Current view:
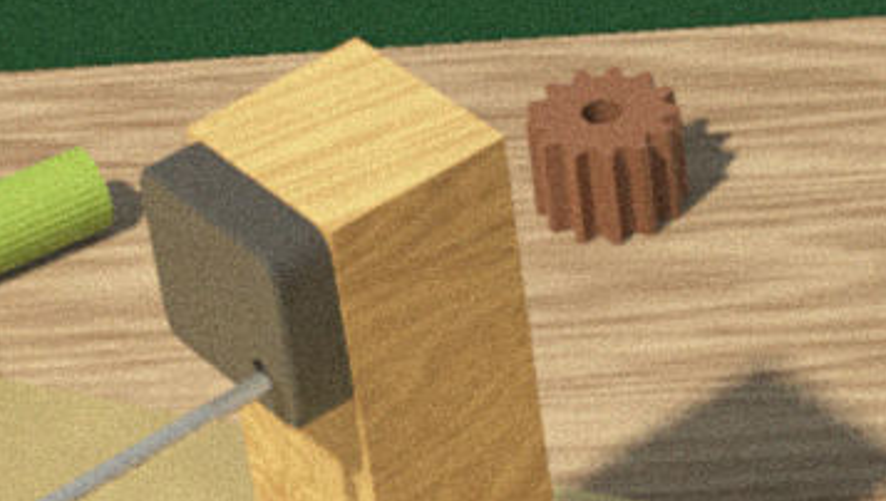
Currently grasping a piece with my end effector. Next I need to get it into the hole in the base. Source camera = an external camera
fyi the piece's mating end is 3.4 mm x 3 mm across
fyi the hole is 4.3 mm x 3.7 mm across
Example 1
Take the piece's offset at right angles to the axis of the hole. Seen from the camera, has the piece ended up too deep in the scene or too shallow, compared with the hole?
Too shallow
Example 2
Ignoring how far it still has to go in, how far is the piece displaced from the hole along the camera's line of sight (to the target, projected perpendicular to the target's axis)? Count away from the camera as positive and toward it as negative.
-3.9 mm
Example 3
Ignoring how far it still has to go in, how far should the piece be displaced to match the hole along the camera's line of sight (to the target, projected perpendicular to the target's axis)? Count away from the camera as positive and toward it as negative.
+3.9 mm
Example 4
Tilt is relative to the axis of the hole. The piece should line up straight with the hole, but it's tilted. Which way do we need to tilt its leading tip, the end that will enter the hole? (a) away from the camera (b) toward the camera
b
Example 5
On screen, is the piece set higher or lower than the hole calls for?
lower
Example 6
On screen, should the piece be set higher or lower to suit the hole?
higher
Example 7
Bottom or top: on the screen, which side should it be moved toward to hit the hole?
top
